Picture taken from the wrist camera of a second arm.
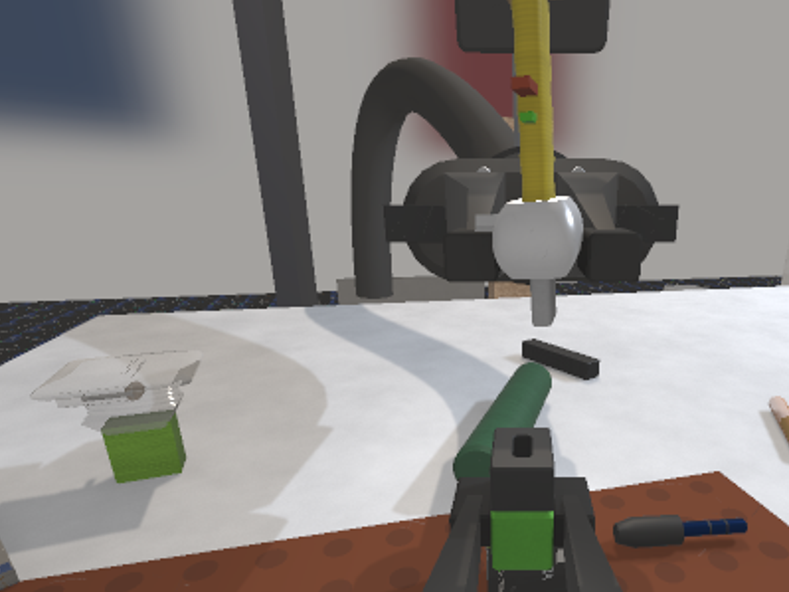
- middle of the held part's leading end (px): (544,319)
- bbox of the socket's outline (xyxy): [512, 435, 532, 457]
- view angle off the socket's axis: 62°
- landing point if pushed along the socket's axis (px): (542,456)
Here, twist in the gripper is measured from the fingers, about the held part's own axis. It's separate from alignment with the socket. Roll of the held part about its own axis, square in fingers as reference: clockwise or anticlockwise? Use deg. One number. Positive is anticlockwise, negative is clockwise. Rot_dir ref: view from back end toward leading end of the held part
-10
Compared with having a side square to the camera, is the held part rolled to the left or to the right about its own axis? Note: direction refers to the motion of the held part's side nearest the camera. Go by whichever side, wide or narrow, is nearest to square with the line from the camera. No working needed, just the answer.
left
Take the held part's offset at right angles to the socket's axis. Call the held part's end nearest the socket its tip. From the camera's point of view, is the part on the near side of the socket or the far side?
The near side.
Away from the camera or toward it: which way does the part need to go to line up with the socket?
away
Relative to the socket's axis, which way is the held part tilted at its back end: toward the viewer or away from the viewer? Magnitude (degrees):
2° toward
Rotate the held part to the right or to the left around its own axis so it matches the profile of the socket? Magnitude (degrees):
10° right
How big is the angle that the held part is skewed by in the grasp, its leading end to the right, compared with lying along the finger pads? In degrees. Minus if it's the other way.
3
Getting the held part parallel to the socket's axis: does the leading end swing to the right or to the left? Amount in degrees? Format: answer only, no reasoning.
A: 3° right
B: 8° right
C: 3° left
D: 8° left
C
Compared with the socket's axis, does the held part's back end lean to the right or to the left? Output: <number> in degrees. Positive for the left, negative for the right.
3
